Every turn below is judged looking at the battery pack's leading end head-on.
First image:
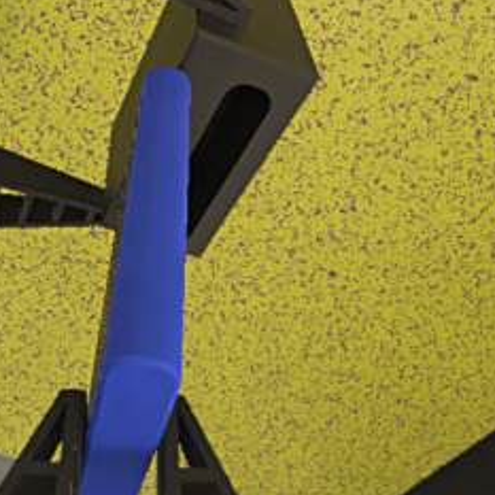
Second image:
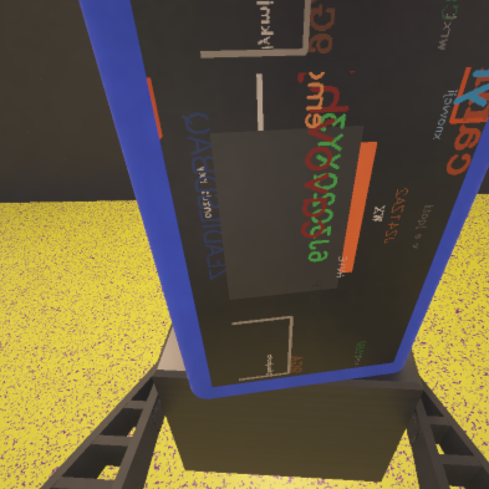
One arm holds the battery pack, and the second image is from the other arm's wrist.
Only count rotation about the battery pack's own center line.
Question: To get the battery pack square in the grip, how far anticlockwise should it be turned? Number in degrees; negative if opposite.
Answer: -8
